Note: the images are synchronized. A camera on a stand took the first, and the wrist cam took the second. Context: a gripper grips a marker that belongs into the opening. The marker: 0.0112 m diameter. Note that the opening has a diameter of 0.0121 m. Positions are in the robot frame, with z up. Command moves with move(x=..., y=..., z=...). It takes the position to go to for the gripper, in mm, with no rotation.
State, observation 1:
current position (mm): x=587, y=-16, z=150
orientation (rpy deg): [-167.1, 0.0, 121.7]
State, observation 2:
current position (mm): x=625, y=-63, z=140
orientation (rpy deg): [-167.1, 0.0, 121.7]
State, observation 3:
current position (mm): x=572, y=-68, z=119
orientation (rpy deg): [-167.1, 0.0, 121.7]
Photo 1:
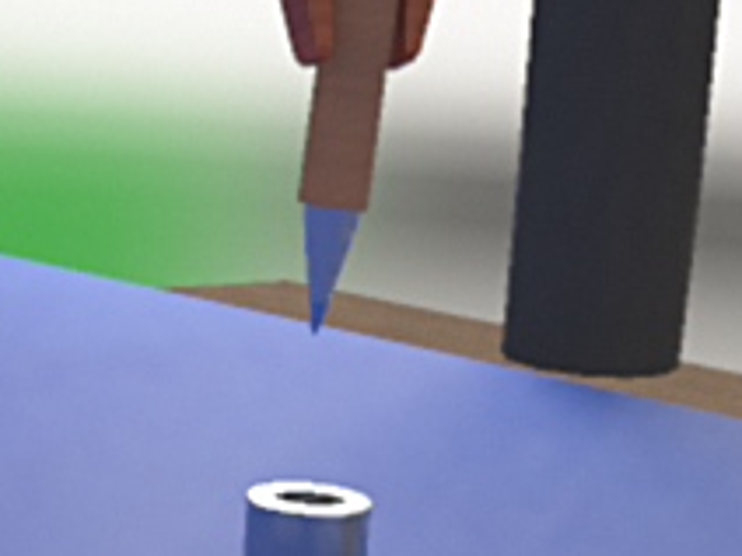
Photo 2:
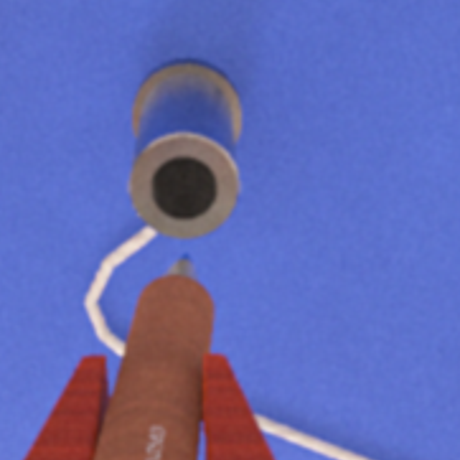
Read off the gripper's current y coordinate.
-68

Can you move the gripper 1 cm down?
move(x=572, y=-68, z=109)

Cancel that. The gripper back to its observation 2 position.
move(x=625, y=-63, z=140)
